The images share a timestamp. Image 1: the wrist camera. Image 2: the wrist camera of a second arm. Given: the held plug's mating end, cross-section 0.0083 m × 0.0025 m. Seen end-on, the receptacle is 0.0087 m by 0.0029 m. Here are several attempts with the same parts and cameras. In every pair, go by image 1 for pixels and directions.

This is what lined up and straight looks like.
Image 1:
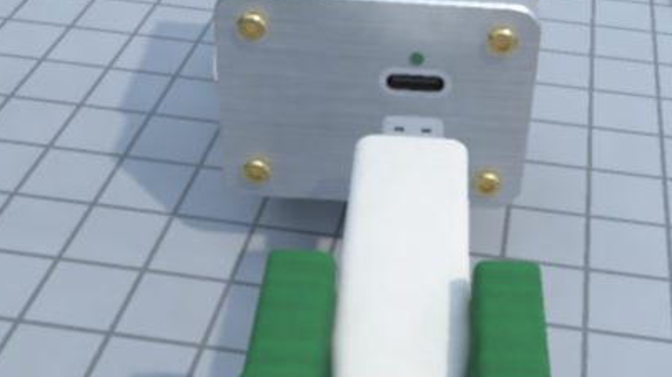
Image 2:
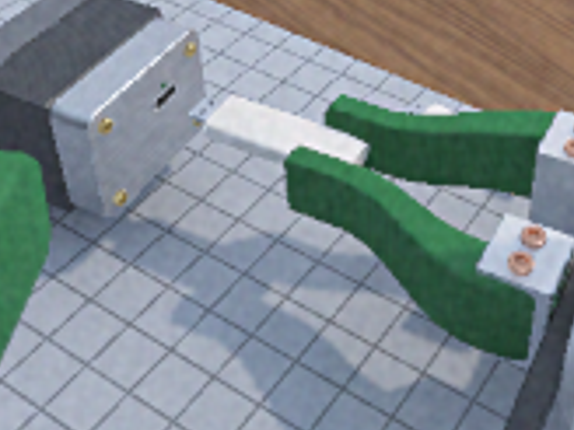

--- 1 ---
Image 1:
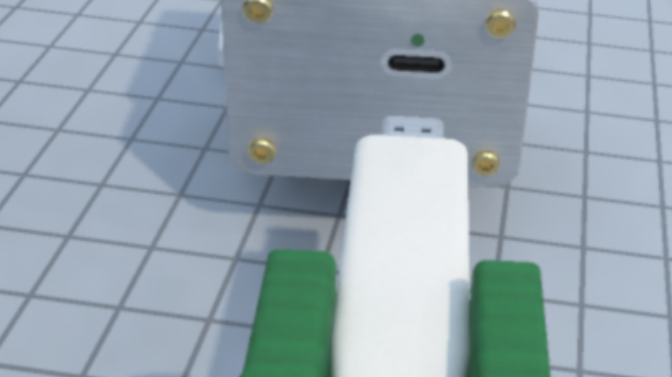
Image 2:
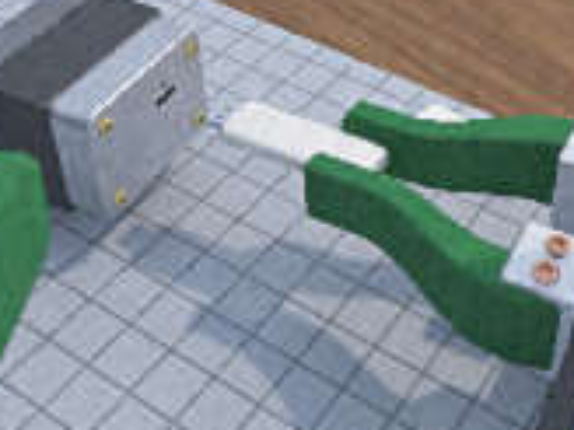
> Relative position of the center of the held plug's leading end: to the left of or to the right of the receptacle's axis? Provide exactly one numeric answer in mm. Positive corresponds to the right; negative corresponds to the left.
0

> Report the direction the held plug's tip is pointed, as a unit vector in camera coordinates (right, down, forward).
[0.00, -0.52, 0.85]

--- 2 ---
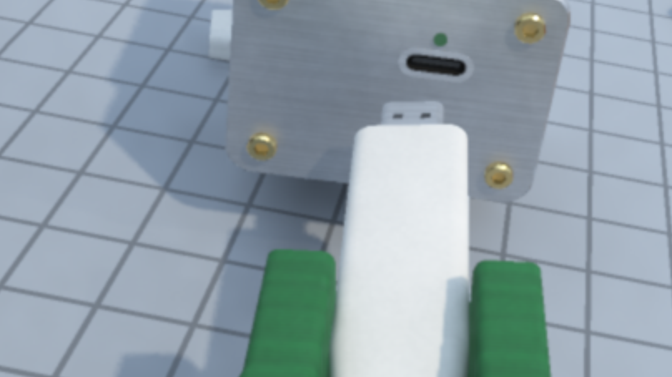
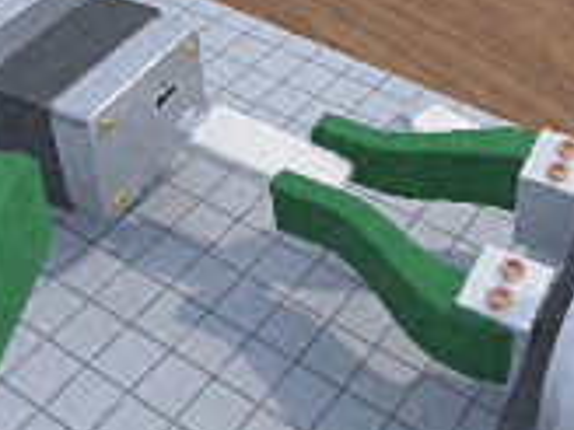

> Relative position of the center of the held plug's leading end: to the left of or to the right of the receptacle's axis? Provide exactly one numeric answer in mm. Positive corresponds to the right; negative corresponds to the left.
-3

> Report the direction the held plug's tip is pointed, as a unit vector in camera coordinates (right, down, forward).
[0.00, -0.59, 0.81]
